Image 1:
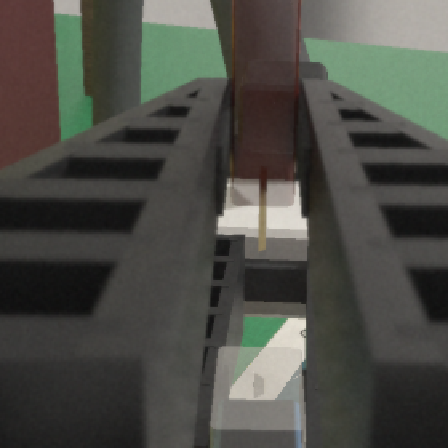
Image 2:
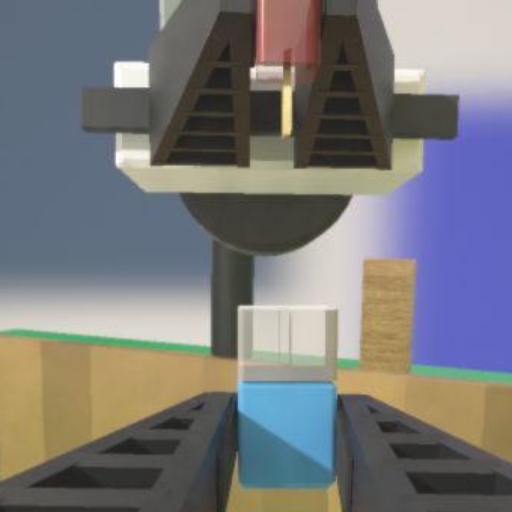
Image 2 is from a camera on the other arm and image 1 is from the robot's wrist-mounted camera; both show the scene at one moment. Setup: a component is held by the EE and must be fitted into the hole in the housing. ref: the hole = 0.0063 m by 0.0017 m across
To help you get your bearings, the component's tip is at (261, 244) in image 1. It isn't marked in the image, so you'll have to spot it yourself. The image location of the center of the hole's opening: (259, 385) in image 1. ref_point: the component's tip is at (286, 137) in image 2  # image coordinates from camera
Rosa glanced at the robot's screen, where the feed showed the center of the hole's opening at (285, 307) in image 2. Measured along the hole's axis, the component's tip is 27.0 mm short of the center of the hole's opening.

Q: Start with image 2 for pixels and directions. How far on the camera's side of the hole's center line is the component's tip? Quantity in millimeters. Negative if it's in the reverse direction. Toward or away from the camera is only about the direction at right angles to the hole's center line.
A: 0.0
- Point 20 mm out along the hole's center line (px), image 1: (261, 283)
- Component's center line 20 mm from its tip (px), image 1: (264, 128)
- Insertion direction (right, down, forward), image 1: [-0.02, 0.96, 0.28]
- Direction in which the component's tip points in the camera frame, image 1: [-0.02, 0.96, 0.28]
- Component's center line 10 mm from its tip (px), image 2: (286, 71)
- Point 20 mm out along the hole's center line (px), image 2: (286, 182)
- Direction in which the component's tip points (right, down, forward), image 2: [-0.01, 0.99, 0.11]
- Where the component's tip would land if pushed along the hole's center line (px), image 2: (285, 307)
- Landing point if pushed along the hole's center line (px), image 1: (259, 385)
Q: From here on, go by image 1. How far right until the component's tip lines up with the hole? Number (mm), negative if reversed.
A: 0.0
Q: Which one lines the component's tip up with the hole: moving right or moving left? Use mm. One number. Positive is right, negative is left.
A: 0.0
